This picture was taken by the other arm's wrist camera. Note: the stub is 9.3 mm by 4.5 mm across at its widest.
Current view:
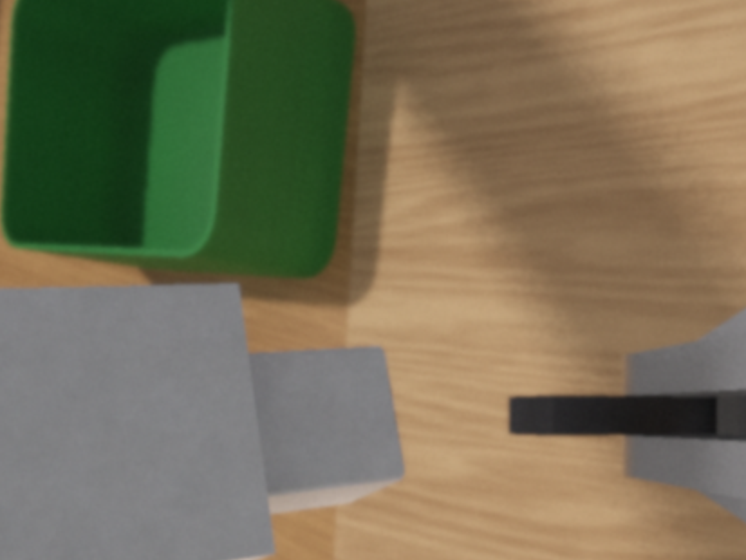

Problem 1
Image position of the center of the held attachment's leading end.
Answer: [365, 430]
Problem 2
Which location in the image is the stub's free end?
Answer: [530, 415]
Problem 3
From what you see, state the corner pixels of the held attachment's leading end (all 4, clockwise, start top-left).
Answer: [332, 392], [385, 342], [407, 478], [349, 503]
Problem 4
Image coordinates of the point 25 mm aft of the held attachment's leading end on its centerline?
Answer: [38, 463]
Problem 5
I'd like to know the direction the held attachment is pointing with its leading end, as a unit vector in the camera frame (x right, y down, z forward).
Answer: [0.91, -0.09, 0.41]
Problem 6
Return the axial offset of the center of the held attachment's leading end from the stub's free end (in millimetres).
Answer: 23.8 mm
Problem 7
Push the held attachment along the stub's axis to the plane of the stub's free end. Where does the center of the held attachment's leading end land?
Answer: [592, 428]
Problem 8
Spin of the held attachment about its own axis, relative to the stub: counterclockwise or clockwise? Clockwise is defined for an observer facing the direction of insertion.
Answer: counterclockwise
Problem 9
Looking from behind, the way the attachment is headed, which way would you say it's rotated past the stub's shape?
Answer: Counterclockwise.
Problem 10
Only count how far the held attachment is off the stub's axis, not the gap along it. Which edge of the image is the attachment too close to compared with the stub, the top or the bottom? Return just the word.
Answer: bottom
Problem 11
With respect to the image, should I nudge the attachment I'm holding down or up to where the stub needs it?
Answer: up
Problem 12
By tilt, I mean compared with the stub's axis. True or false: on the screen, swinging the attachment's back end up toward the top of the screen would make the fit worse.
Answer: False
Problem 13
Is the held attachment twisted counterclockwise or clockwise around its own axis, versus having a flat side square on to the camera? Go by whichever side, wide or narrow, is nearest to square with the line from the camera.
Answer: counterclockwise
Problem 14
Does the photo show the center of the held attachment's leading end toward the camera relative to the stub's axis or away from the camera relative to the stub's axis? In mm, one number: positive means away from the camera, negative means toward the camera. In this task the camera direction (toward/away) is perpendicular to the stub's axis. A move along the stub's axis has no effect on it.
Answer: -11.4
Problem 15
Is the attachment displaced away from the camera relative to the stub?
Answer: No
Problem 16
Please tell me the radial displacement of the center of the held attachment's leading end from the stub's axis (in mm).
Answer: 11.4 mm
